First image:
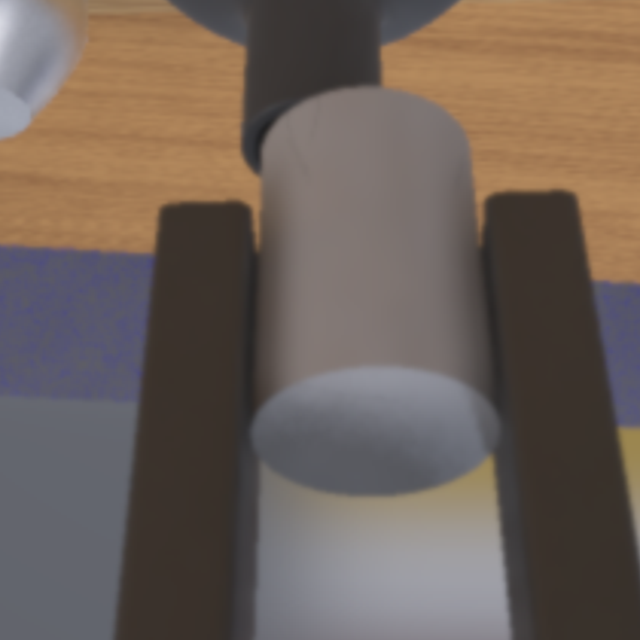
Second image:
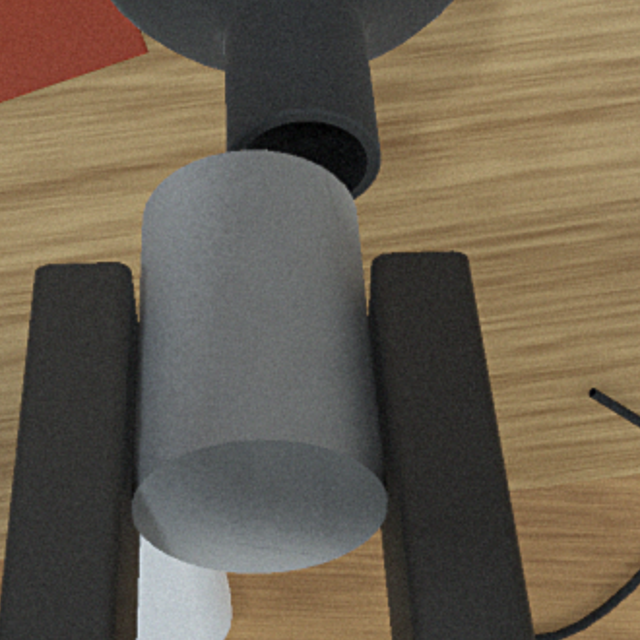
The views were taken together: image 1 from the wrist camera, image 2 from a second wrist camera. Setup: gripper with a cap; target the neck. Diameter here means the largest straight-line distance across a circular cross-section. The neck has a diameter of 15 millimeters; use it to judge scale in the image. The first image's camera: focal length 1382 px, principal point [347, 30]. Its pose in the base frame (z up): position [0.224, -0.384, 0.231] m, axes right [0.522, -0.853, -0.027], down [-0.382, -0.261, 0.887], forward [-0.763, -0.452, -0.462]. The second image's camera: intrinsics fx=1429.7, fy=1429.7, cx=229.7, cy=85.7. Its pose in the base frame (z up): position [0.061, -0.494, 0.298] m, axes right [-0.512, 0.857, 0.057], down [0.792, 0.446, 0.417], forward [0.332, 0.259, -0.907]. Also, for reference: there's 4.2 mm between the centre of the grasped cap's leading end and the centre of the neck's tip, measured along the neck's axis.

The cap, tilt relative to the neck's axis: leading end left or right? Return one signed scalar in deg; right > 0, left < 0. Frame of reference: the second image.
0
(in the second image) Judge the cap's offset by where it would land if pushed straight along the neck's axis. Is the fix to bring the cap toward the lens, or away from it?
Toward the lens, 3.1 mm.
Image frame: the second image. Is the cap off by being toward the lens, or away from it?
Away from the lens, 3.1 mm.
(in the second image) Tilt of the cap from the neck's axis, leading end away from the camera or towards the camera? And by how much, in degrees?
0°
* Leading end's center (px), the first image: [366, 157]
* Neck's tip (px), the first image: [313, 149]
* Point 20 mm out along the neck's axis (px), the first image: [312, 311]
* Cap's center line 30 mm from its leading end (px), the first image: [375, 428]
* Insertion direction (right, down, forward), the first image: [-0.02, -0.69, 0.72]
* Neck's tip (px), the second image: [304, 165]
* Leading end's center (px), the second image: [249, 222]
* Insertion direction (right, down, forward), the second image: [-0.02, -0.69, 0.72]
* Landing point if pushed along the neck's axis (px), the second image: [248, 190]
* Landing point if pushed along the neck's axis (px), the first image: [365, 126]
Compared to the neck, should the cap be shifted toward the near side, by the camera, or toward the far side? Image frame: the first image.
Toward the far side, 3.4 mm.
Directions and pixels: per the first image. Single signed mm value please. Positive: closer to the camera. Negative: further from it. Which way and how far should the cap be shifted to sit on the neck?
-3.4
